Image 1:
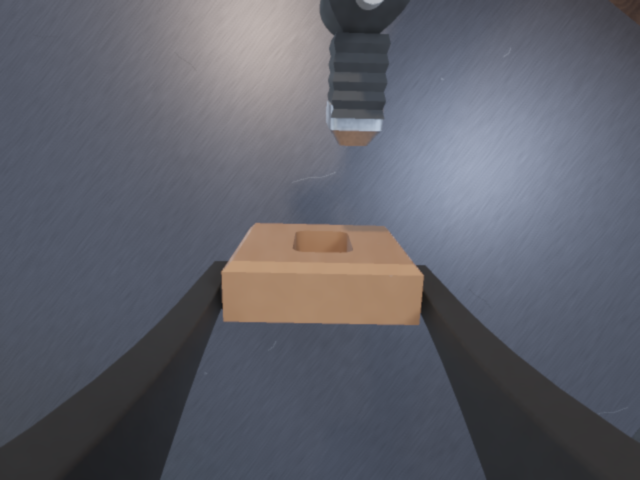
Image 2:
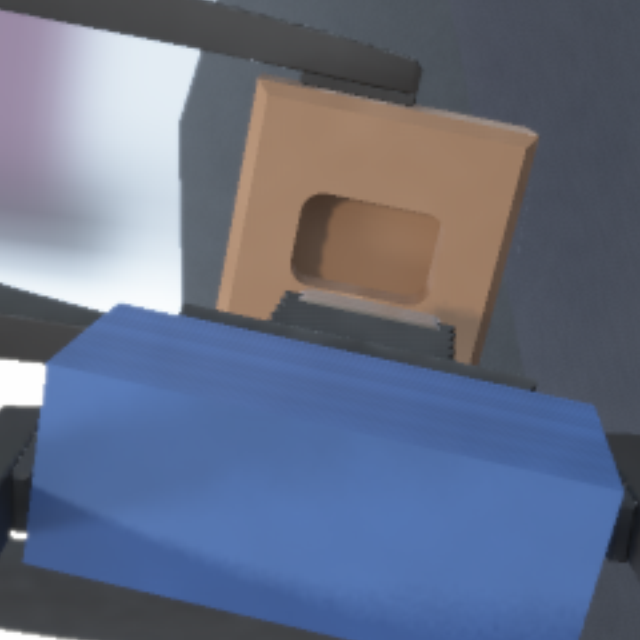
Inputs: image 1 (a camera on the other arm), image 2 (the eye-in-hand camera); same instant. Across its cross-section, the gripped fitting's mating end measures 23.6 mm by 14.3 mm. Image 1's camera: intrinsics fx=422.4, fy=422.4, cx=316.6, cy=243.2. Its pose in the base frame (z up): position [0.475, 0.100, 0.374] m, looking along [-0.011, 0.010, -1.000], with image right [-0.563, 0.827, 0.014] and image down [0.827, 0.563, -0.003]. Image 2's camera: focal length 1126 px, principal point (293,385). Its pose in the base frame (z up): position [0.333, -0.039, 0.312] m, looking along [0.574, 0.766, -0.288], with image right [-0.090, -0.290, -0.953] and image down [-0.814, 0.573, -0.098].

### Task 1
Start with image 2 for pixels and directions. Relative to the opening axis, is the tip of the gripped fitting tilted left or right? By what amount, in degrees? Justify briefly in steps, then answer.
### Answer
Tip at (365,336)
50 mm back along its center line: (332,447)
If it were straight, that would be at (382,457)
The difference has a component of 50.2 px left
At about 8.32 px/mm, that's 50.2 / 8.32 = 6.0 mm
Its rear end leans asin(6.0 / 50) = 7° that way, so its tip points right
=> 7° right
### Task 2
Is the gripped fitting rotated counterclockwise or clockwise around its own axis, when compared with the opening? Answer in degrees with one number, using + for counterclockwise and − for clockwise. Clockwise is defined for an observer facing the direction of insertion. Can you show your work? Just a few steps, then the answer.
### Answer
Across its tip, its midline runs from (324,328) to (405,345)
Matched to the opening, that would run from (324,327) to (405,346)
So it's rolled about 1° counterclockwise
=> +1
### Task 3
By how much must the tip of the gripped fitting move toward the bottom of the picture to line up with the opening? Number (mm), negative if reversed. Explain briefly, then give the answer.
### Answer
Tip at (365,336), opening at (366,250)
Gap along the axis ≈ 30.0 mm
Pushed straight in, it lands at (358,290)
Its miss has a component of 40.0 px toward the bottom of the picture
Scale that way ≈ 5.25 px/mm
Offset = 40.0 / 5.25 = 7.6 mm
=> -7.6
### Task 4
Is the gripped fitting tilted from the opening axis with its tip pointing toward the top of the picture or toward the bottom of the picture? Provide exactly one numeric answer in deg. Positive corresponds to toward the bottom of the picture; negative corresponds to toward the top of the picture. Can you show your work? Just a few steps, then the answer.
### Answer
Tip at (365,336)
50 mm back along its center line: (332,447)
If it were straight, that would be at (382,457)
The difference has a component of 8.4 px toward the top of the picture
At about 7.68 px/mm, that's 8.4 / 7.68 = 1.1 mm
Its rear end leans asin(1.1 / 50) = 1° that way, so its tip points toward the bottom of the picture
=> +1
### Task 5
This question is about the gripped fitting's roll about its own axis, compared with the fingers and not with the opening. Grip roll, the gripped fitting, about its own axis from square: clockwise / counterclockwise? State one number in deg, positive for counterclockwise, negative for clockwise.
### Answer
-8
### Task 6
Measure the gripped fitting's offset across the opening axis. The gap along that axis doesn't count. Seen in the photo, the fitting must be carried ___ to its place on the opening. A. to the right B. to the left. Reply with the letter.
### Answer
A
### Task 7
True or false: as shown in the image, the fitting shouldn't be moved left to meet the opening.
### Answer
True
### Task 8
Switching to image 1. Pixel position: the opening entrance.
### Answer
(322,240)
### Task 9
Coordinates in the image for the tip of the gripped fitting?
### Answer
(351,142)
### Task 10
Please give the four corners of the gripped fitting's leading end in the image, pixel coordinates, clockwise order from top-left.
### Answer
(335,138), (362,139), (368,146), (338,145)
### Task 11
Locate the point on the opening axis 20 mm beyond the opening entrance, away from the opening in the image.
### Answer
(324,176)
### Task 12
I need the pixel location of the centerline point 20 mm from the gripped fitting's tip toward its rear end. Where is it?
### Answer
(355,69)
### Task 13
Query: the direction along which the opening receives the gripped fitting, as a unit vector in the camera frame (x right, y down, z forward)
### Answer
[-0.02, 0.97, 0.25]
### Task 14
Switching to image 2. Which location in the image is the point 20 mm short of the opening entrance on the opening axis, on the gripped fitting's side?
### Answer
(371,276)
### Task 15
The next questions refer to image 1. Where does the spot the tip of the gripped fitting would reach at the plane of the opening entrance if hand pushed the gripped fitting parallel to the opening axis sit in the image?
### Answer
(346,241)
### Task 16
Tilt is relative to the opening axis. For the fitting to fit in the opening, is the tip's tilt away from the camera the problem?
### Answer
Yes
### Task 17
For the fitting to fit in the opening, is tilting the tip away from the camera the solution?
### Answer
No
